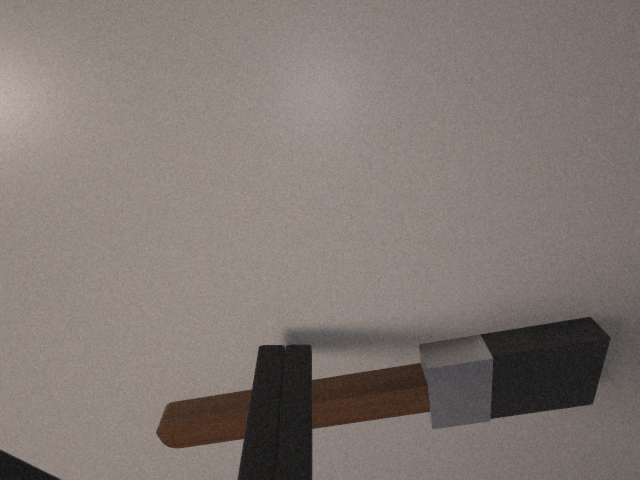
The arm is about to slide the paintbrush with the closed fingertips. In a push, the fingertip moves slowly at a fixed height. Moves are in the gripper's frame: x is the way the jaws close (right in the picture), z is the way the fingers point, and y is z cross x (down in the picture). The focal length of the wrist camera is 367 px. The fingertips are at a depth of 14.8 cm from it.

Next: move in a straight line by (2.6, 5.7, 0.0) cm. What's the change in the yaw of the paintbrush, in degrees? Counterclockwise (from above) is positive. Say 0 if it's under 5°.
26

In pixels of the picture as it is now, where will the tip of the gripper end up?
(345, 436)
